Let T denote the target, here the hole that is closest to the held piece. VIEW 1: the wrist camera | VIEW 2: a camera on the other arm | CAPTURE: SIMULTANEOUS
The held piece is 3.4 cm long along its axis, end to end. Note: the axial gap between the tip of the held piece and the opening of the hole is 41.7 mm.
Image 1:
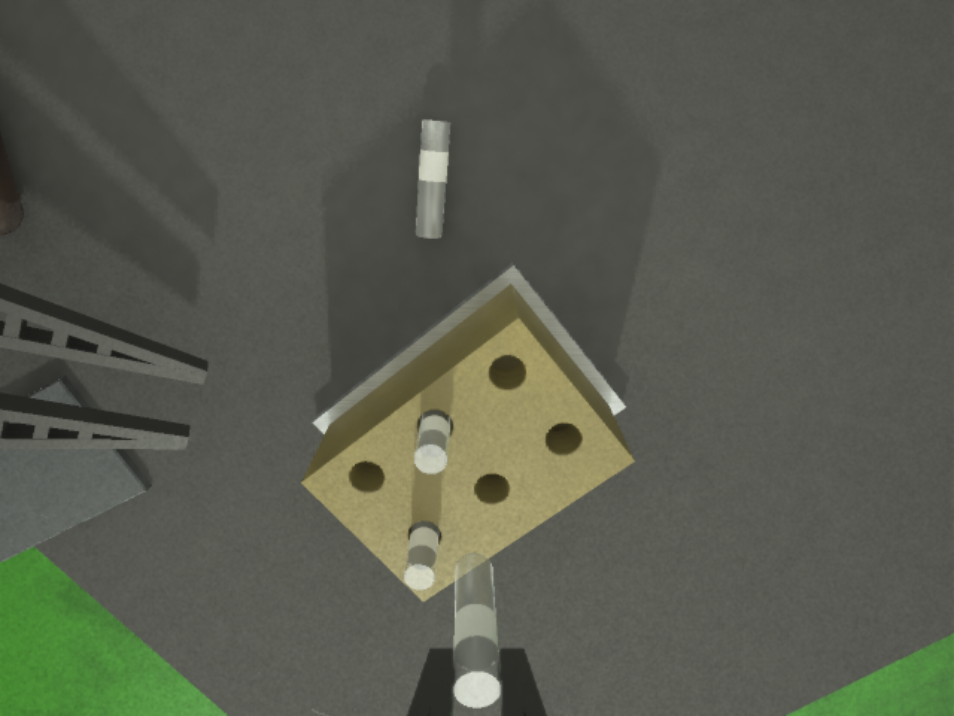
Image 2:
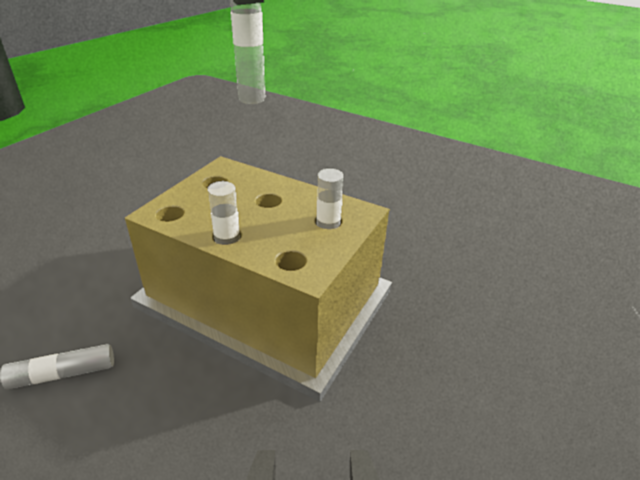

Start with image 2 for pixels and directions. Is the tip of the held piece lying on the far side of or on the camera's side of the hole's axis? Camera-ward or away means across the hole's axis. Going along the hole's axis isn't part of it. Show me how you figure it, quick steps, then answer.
Image 2: tip at [252, 99], hole at [268, 200]
Image 1: tip at [473, 566], hole at [492, 489]
Let g be the gap along the axis, d the offset away from image 2's camera, and s the offset to the right in image 2
s ≈ -3.9 mm
In image 2 it looks 31.6 mm out along the axis: 0.84 g + 0.54 d + 0.01 s = 31.6
In image 1 it looks -4.8 mm across the axis (right is positive): 0.95 d - 0.31 s = -4.8
Solving: g = 41.7 mm, d = -6.3 mm
=> Camera's side

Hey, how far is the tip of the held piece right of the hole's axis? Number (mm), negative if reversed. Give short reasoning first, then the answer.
Tip at [252, 99], hole at [268, 200]
Gap along the axis ≈ 41.7 mm
Pushed straight in, it lands at [258, 210]
Its miss has a component of 10.4 px left
Scale that way ≈ 2.7 px/mm
Offset = 10.4 / 2.7 = 3.9 mm
=> -3.9

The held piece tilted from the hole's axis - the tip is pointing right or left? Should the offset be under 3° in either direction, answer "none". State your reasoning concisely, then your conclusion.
Tip at [252, 99]
20 mm back along its center line: [247, 31]
If it were straight, that would be at [248, 31]
The difference has a component of 0.5 px left
At about 3.51 px/mm, that's 0.5 / 3.51 = 0.1 mm
Its back end leans asin(0.1 / 20) = 0° that way
=> none
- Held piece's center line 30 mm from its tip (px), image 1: [476, 673]
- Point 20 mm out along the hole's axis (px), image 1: [493, 530]
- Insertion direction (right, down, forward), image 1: [0.00, -0.34, 0.94]
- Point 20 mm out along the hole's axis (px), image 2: [266, 152]
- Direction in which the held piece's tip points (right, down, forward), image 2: [-0.01, 0.80, 0.59]
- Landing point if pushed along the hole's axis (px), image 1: [474, 472]

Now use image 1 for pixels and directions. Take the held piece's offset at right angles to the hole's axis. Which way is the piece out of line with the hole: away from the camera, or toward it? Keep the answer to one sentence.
It is out of line toward the camera.

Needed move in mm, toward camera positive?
-5.5 mm

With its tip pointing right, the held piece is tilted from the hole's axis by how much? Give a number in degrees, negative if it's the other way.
-1
